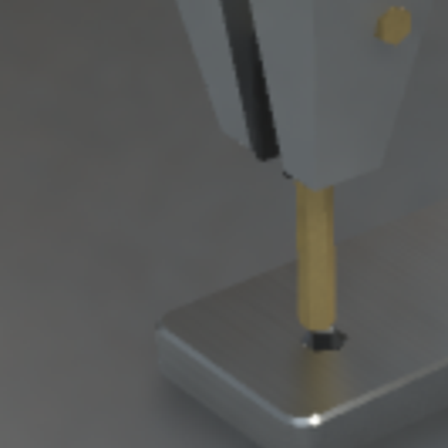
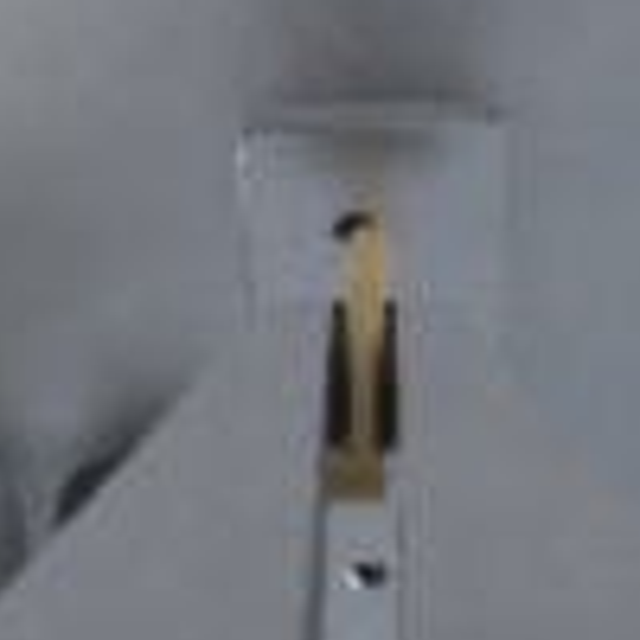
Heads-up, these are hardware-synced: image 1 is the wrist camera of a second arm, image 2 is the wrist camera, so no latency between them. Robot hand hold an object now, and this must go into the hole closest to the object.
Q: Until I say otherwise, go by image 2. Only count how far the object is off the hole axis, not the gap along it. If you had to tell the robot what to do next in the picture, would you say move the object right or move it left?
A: I'd say move it left.
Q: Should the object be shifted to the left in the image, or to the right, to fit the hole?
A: It should be shifted to the left.
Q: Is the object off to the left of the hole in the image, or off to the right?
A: It's off to the right.
